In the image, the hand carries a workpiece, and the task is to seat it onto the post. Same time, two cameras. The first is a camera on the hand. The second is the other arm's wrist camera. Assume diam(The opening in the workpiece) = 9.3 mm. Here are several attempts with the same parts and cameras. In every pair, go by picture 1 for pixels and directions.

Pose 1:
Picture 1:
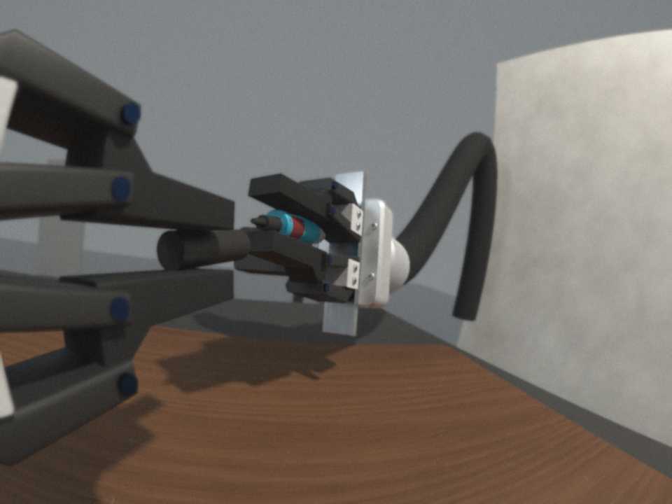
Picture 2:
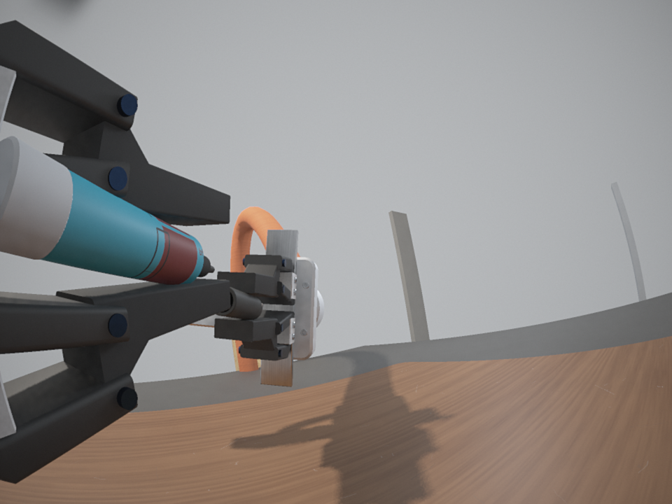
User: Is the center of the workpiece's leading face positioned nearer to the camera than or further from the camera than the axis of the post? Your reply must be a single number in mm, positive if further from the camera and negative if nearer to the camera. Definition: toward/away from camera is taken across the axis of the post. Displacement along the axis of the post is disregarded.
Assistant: -1.4

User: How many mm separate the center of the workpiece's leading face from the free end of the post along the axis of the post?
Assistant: 11.8 mm

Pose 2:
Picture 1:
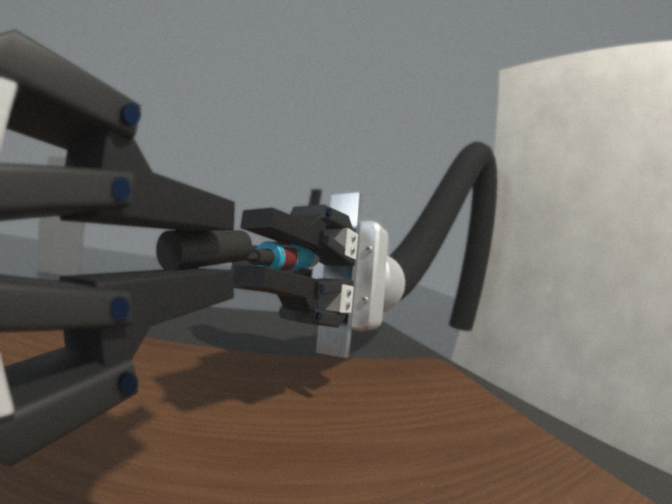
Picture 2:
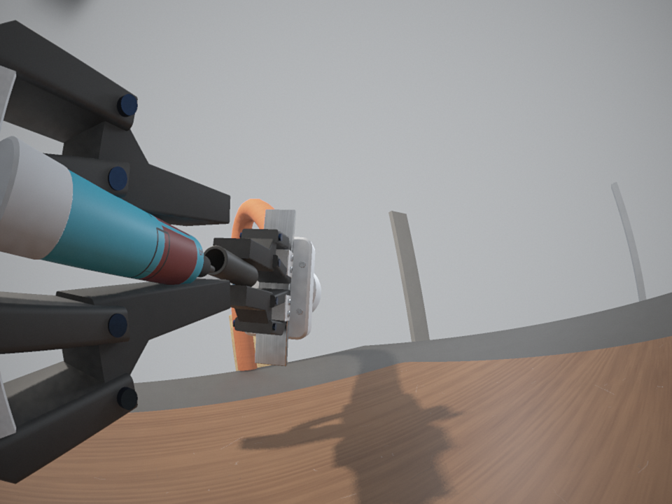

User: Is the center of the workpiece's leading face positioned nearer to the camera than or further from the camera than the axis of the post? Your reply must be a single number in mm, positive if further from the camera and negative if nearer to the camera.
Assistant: -4.7

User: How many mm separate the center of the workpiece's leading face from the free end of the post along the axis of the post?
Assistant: 10.9 mm

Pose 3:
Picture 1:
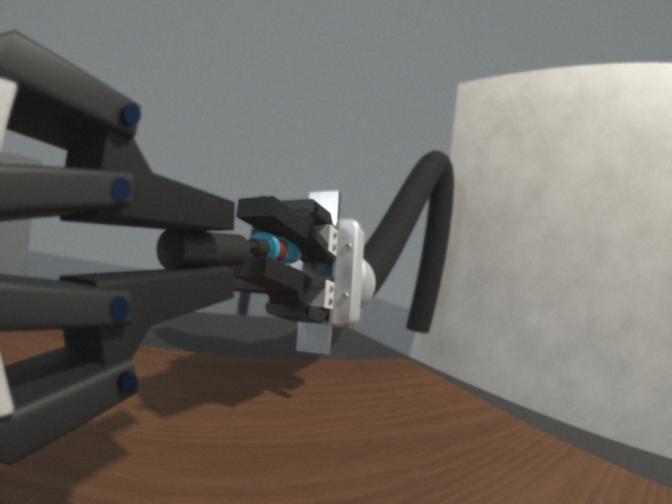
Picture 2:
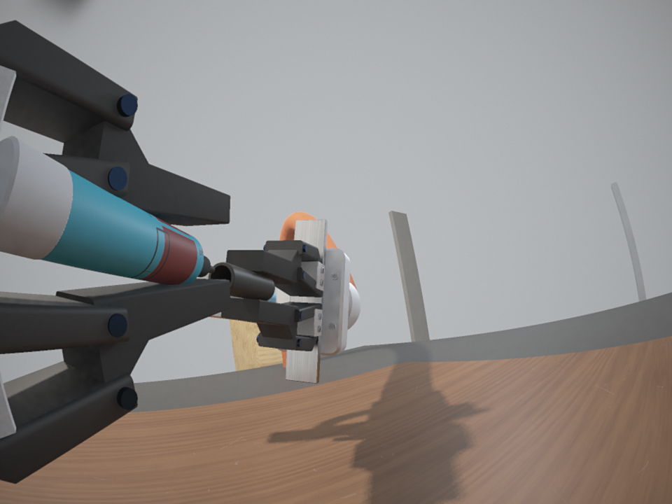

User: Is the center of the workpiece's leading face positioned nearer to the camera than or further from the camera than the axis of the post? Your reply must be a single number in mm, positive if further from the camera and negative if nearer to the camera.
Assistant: +0.6

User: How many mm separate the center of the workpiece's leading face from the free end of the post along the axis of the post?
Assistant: 6.5 mm
